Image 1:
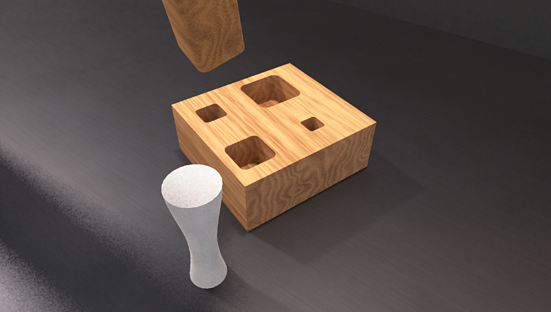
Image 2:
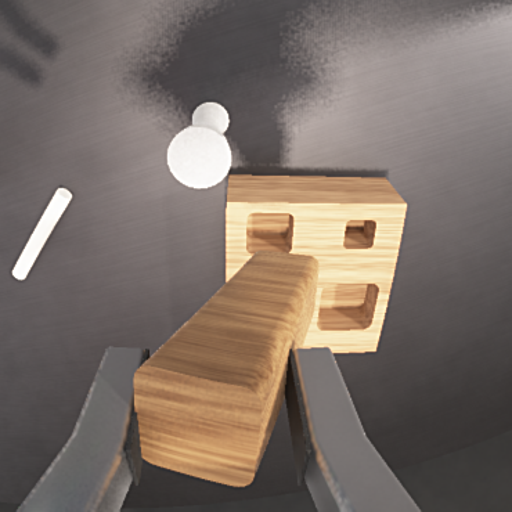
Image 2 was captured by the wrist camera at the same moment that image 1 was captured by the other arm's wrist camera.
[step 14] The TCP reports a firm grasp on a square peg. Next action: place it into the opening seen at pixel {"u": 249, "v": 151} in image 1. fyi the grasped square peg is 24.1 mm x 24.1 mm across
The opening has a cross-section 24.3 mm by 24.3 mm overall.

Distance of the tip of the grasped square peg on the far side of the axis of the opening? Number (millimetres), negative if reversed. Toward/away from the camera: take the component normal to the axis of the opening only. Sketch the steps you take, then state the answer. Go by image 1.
Image 1: tip at (211, 45), opening at (249, 151)
Image 2: tip at (283, 285), opening at (269, 234)
Let g be the gap along the axis, d the offset away from image 1's camera, and s the offset to the right in image 1
s ≈ -15.6 mm
In image 1 it looks 49.2 mm out along the axis: 0.75 g + 0.66 d + 0.03 s = 49.2
In image 2 it looks 2.9 mm across the axis (right is positive): 0.8 d - 0.6 s = 2.9
Solving: g = 73.3 mm, d = -8.1 mm
Answer: -8.1
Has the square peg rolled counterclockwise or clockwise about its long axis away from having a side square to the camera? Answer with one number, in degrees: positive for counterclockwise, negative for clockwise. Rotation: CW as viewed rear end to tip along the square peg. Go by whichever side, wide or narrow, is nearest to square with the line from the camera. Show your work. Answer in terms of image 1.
Across its tip, its midline runs from (188, 58) to (233, 33)
Square to the camera, that would run from (185, 51) to (236, 39)
So it's rolled about 20° counterclockwise
Answer: 20
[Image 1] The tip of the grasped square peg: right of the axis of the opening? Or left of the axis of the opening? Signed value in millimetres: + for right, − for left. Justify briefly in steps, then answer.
Tip at (211, 45), opening at (249, 151)
Gap along the axis ≈ 73.0 mm
Pushed straight in, it lands at (224, 162)
Its miss has a component of 26.7 px left
Scale that way ≈ 1.71 px/mm
Offset = 26.7 / 1.71 = 15.6 mm
Answer: -15.6
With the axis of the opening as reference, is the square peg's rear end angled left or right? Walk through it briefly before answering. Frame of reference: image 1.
Tip at (211, 45)
20 mm back along its center line: (202, 11)
If it were straight, that would be at (206, 1)
The difference has a component of 4.5 px left
At about 2.42 px/mm, that's 4.5 / 2.42 = 1.9 mm
Its rear end leans asin(1.9 / 20) = 5° that way, so its tip points right
Answer: Left
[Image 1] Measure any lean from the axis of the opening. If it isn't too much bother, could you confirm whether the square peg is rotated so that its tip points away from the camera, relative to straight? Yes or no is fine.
Yes
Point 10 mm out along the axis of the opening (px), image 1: (249, 138)
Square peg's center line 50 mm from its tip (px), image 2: (248, 345)
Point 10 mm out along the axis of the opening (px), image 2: (270, 243)
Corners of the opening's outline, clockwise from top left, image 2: (247, 212), (294, 213), (291, 254), (245, 254)
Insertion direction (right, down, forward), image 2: [0.05, -0.35, 0.93]
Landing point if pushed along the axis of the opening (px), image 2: (272, 203)
